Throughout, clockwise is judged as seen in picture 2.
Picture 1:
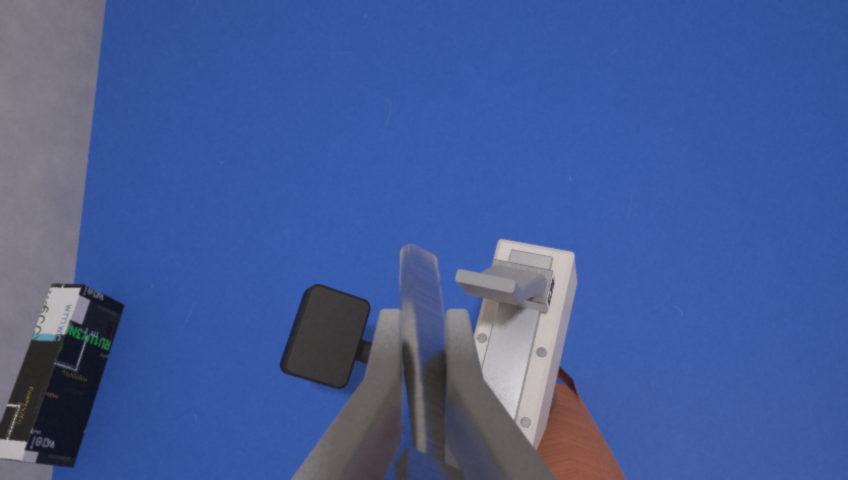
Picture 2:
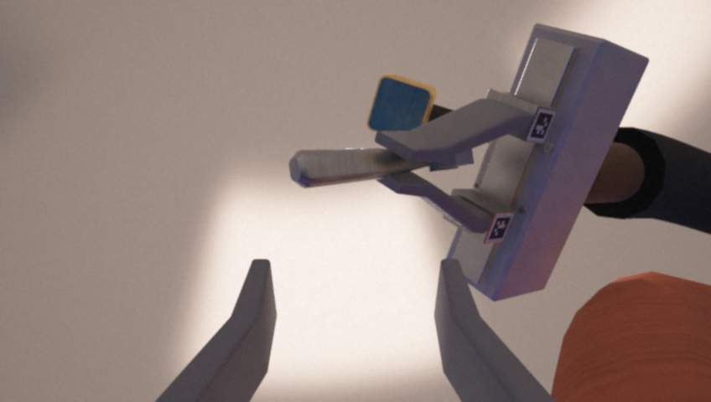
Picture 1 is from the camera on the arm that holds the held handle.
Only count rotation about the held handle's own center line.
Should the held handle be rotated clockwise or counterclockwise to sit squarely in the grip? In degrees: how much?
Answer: 31° clockwise

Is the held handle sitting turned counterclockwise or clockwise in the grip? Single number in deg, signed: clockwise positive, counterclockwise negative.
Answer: -31
